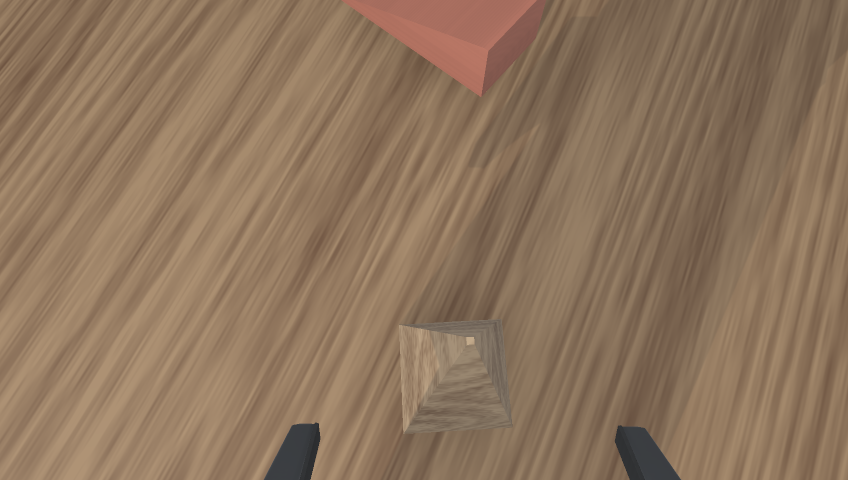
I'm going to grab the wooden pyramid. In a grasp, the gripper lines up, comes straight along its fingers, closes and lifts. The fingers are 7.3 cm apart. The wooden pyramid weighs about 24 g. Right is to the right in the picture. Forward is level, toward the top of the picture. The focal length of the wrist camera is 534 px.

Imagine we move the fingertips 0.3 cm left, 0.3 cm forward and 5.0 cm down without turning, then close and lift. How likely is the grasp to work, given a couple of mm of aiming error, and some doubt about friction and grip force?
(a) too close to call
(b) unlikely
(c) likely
c

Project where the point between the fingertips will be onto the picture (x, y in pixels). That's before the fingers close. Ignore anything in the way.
(449, 420)

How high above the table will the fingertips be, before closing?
0.4 cm

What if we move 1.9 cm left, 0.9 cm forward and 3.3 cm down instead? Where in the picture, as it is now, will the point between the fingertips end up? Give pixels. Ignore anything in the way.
(399, 400)
